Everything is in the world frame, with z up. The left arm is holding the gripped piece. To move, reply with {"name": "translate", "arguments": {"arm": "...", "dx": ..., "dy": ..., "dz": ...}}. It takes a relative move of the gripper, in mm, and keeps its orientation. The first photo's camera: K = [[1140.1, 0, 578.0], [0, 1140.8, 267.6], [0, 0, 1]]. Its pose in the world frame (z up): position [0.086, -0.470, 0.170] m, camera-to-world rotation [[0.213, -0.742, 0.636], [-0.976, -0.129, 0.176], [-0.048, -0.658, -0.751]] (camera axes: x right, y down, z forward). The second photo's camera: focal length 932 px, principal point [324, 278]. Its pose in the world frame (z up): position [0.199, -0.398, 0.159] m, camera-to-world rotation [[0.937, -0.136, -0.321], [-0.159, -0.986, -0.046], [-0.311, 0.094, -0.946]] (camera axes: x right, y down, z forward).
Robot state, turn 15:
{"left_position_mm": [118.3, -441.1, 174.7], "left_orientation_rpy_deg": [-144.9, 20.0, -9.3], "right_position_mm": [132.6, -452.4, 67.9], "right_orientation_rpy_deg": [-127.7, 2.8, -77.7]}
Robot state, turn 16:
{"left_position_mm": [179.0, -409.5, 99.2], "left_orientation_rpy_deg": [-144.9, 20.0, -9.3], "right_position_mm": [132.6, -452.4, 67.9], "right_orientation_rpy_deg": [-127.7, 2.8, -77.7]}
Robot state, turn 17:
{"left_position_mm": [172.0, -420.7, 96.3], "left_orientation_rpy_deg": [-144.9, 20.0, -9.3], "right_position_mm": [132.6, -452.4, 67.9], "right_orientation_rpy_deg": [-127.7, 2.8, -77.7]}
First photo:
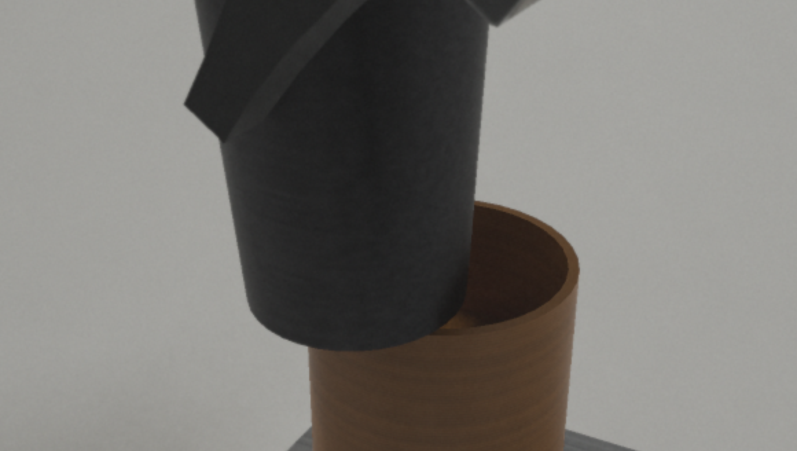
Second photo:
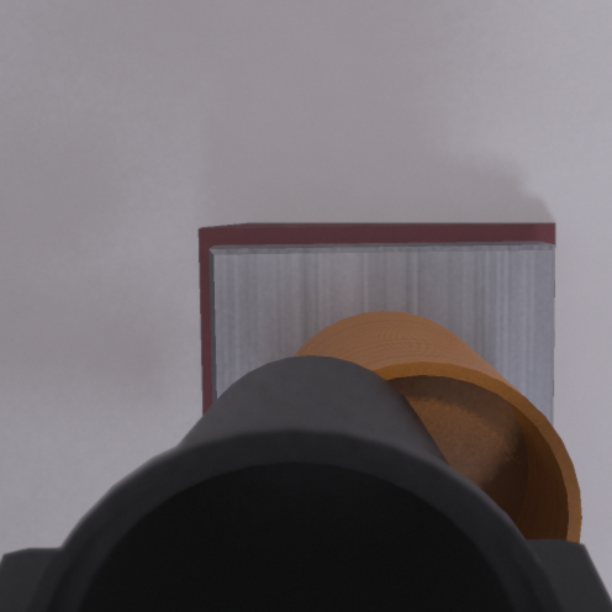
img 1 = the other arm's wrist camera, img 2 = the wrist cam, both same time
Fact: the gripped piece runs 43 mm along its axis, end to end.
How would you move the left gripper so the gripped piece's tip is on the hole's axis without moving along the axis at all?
{"name": "translate", "arguments": {"arm": "left", "dx": 9.8, "dy": -7.0, "dz": -3.9}}
